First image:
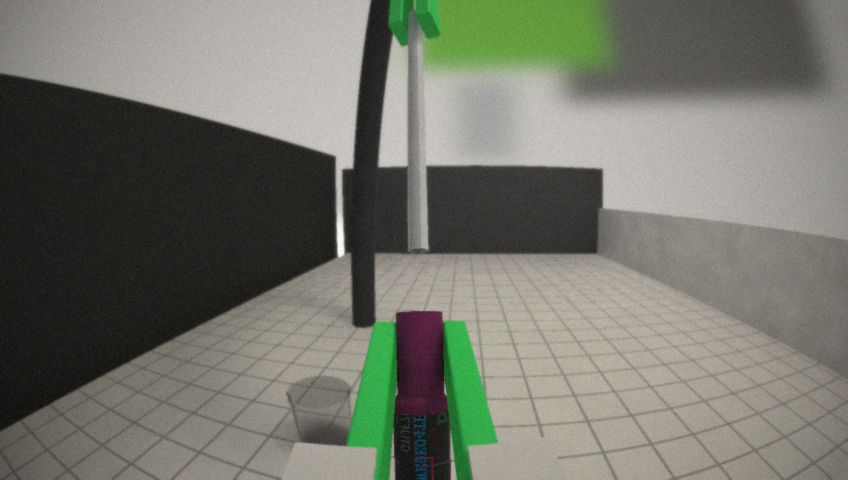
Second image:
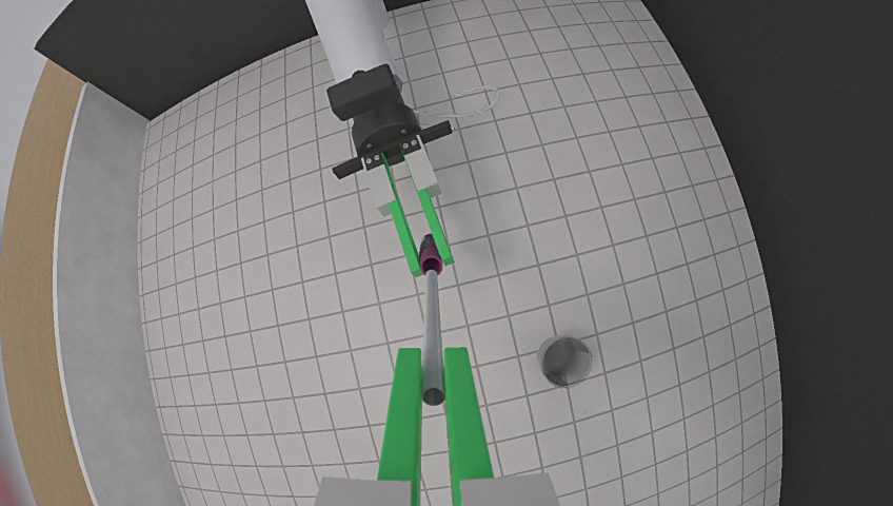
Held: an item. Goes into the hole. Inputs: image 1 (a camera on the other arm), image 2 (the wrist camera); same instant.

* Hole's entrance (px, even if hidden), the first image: [419, 312]
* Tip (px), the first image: [418, 250]
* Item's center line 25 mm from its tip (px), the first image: [417, 193]
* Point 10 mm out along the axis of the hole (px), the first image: [418, 287]
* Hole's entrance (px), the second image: [431, 266]
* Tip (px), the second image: [431, 275]
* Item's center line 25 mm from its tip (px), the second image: [431, 286]
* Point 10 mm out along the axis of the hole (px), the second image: [431, 269]
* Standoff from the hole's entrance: 0.0247 m
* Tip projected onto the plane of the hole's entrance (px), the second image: [431, 266]
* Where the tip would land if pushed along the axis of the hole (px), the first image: [419, 312]
